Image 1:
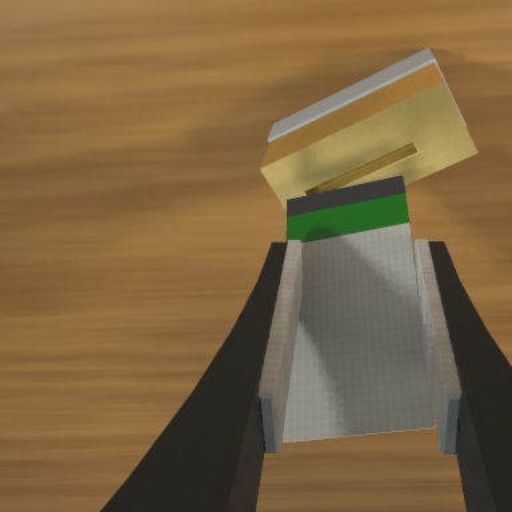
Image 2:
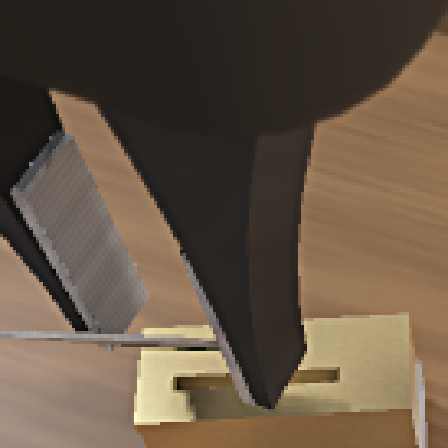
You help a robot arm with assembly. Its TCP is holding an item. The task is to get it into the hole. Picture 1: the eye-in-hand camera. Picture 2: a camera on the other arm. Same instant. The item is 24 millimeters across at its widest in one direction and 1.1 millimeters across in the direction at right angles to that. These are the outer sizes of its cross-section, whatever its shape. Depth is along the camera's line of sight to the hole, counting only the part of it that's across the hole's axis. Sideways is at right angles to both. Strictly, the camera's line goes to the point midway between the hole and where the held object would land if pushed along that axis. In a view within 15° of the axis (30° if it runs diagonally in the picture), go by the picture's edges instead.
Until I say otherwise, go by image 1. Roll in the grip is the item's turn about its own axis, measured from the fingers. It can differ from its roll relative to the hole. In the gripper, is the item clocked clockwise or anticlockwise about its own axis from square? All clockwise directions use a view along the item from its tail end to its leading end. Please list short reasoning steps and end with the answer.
Across its leading end, its midline runs from (288, 200) to (403, 176)
Square in the fingers, that would run from (283, 192) to (404, 185)
So it's rolled about 17° anticlockwise
Answer: anticlockwise
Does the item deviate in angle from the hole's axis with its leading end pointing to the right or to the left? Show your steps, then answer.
Leading end at (344, 188)
30 mm back along its center line: (352, 347)
If it were straight, that would be at (340, 286)
The difference has a component of 11.8 px to the right
At about 6.47 px/mm, that's 11.8 / 6.47 = 1.8 mm
Its tail end leans asin(1.8 / 30) = 3° that way, so its leading end points to the left
Answer: left
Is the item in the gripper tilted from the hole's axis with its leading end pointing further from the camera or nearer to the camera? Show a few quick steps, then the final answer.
Leading end at (344, 188)
30 mm back along its center line: (352, 347)
If it were straight, that would be at (340, 286)
The difference has a component of 80.8 px further from the camera
At about 5.17 px/mm, that's 80.8 / 5.17 = 15.6 mm
Its tail end leans asin(15.6 / 30) = 31° that way, so its leading end points nearer to the camera
Answer: nearer
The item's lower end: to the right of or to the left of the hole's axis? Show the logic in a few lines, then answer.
Leading end at (344, 188), hole at (360, 172)
Gap along the axis ≈ 6.9 mm
Pushed straight in, it lands at (344, 173)
Its miss has a component of 15.4 px to the left
Scale that way ≈ 4.79 px/mm
Offset = 15.4 / 4.79 = 3.2 mm
Answer: left
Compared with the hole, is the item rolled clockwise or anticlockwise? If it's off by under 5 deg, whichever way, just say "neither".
clockwise
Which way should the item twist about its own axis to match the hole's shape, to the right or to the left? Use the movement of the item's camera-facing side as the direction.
left
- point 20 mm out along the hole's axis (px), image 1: (361, 223)
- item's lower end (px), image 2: (227, 347)
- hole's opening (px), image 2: (256, 378)
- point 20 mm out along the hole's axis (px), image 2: (227, 304)
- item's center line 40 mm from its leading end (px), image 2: (93, 337)
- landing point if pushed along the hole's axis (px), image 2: (237, 371)
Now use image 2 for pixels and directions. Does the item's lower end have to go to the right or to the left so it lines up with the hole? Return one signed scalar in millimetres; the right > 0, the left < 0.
2.3
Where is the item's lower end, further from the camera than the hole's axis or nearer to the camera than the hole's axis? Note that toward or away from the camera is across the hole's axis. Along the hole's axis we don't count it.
further
